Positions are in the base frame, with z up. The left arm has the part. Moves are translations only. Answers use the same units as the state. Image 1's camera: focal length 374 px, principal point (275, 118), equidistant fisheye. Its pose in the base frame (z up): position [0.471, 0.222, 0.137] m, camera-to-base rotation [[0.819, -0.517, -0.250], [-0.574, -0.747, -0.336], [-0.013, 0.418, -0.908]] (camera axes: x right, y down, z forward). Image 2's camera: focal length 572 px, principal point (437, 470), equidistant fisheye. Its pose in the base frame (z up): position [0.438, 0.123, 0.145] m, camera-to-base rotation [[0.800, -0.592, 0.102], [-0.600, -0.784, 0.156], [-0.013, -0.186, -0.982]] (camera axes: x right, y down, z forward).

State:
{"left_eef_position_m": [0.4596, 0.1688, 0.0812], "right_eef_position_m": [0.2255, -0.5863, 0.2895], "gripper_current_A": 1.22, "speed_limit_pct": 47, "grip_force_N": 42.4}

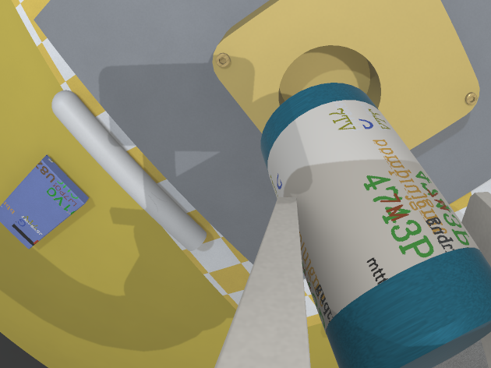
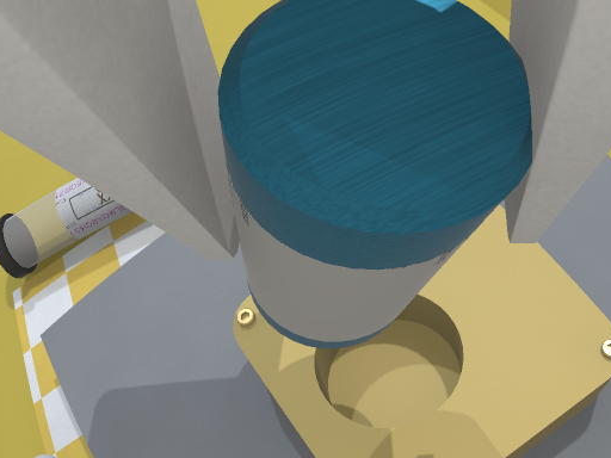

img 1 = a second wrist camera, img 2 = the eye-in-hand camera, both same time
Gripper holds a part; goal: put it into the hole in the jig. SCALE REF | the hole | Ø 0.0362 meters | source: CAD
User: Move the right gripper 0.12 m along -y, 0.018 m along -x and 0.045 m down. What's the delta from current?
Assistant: [-0.0180, -0.1200, -0.0450]
